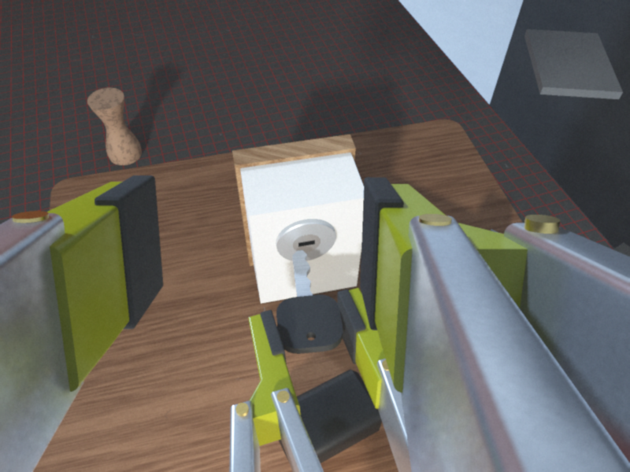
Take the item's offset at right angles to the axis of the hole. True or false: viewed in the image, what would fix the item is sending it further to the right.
True
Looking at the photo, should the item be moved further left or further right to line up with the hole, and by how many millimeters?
Further right, 4.2 mm
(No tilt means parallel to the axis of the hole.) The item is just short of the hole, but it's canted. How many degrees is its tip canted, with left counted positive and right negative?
-5°
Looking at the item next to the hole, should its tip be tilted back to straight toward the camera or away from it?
Its tip should be tilted back toward the camera.
